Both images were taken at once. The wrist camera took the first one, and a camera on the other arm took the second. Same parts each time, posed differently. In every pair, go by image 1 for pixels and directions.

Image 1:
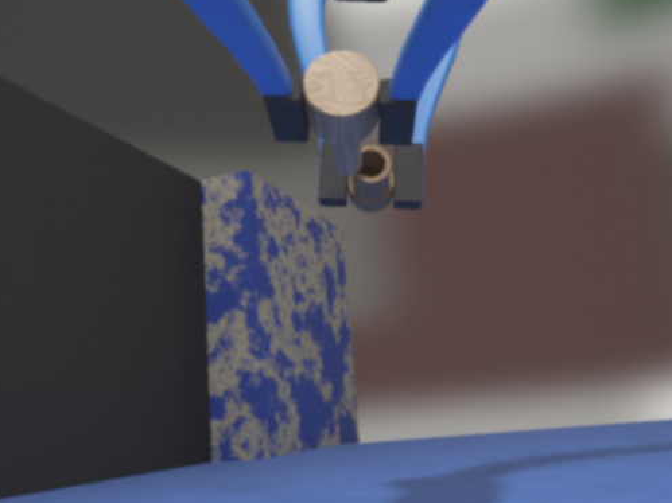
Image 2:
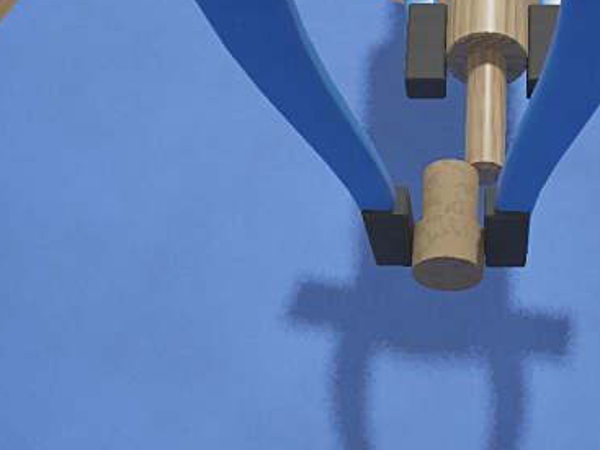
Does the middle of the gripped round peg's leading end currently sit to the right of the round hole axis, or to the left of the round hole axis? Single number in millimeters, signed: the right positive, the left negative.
-7.4
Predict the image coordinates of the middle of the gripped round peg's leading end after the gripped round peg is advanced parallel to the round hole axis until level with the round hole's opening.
(347, 165)
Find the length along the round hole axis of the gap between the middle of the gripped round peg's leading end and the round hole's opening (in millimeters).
0.5

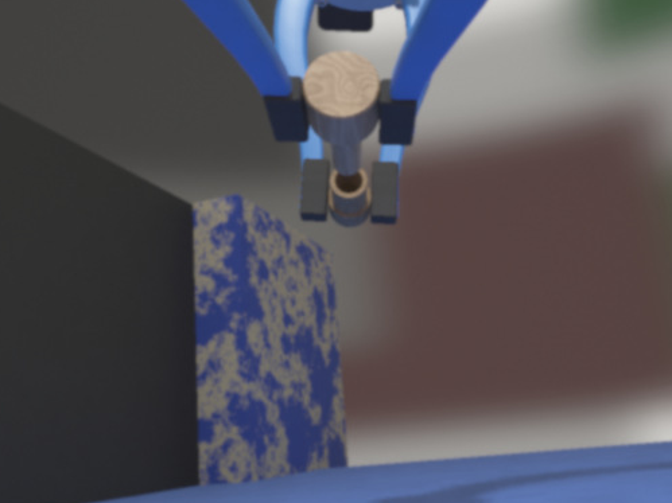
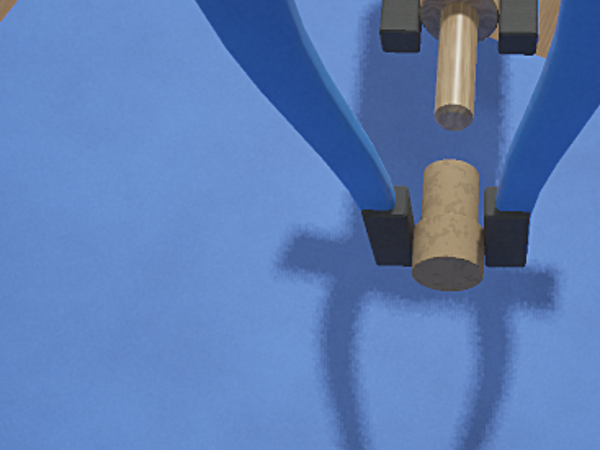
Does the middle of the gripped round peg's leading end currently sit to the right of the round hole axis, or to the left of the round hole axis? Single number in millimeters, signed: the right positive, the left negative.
-0.1
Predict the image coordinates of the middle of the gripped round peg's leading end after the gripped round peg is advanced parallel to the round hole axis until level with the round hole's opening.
(348, 184)
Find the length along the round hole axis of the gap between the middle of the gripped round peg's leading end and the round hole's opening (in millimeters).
15.5
